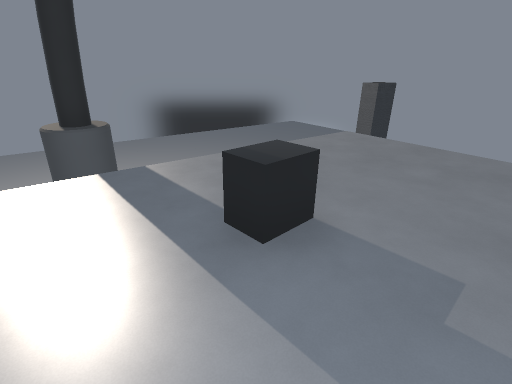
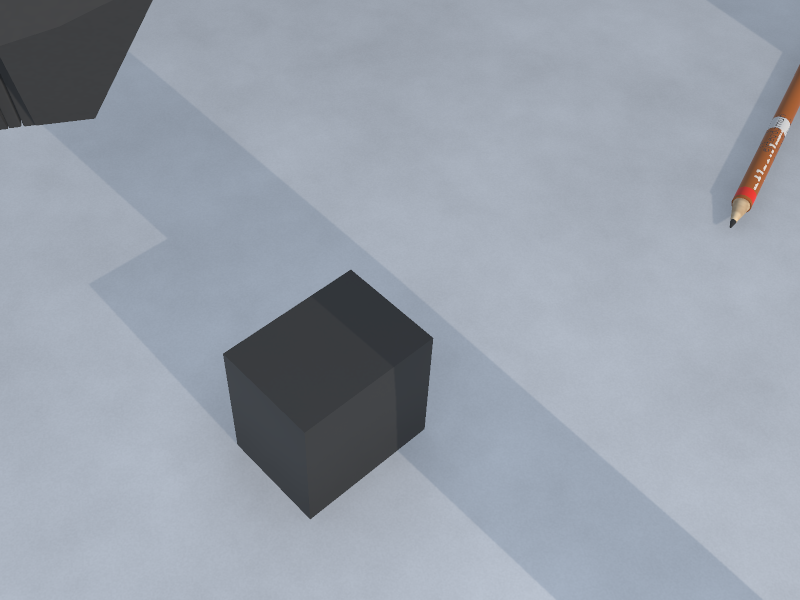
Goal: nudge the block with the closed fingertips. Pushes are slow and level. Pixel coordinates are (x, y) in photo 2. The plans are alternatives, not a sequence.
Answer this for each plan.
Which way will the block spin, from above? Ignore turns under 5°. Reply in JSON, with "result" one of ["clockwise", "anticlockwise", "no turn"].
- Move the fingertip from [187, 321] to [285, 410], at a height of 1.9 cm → {"result": "anticlockwise"}
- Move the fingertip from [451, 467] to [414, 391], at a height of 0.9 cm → {"result": "anticlockwise"}
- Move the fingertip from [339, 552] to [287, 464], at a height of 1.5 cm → {"result": "clockwise"}
